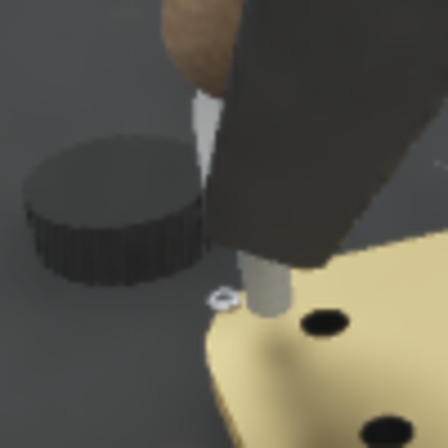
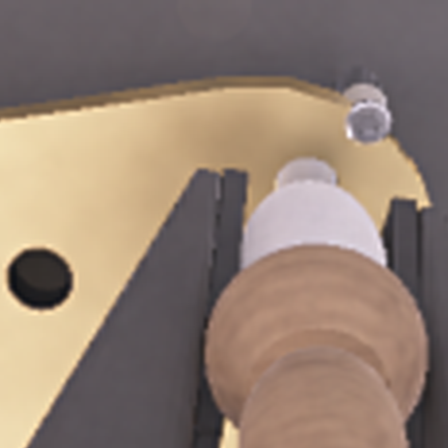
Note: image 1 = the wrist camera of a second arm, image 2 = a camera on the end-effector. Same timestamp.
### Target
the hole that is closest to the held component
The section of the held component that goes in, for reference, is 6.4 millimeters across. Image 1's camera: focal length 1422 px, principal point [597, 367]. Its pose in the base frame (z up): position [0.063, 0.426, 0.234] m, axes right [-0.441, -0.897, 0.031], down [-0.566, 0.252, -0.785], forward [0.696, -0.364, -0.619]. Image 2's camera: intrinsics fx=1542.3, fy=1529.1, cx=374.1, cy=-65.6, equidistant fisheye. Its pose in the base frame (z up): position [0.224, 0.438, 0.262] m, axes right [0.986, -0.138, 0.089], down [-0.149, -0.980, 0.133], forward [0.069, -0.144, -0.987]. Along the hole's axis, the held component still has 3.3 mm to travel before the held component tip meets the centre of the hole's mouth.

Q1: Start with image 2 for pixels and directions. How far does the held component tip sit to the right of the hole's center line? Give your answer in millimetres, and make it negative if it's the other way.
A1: 2.5
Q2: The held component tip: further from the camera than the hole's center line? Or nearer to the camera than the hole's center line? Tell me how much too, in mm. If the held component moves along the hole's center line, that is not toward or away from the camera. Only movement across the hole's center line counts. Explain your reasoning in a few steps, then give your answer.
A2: Image 2: tip at [306, 188], hole at [288, 244]
Image 1: tip at [270, 304], hole at [325, 322]
Let g be the gap along the axis, d the offset away from image 2's camera, and s the offset to the right in image 2
s ≈ 2.5 mm
In image 2 it looks -5.3 mm out along the axis: 0.33 g + 0.94 d - 0.02 s = -5.3
In image 1 it looks 3.3 mm out along the axis: 0.81 g + 0.13 d + 0.57 s = 3.3
Solving: g = 3.4 mm, d = -6.8 mm
=> Nearer, 6.8 mm
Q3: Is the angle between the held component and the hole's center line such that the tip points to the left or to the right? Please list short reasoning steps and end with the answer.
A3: Tip at [306, 188]
50 mm back along its center line: [319, 401]
If it were straight, that would be at [342, 404]
The difference has a component of 22.6 px to the left
At about 14.99 px/mm, that's 22.6 / 14.99 = 1.5 mm
Its back end leans asin(1.5 / 50) = 2° that way, so its tip points to the right
=> Right
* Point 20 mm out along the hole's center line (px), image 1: [311, 200]
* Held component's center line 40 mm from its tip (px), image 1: [233, 39]
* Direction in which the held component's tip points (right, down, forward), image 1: [-0.04, 0.77, 0.64]
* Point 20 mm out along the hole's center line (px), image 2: [297, 317]
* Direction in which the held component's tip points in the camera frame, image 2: [-0.06, -0.13, 0.99]
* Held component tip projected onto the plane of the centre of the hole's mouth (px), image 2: [305, 178]
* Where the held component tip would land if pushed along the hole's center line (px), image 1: [273, 323]
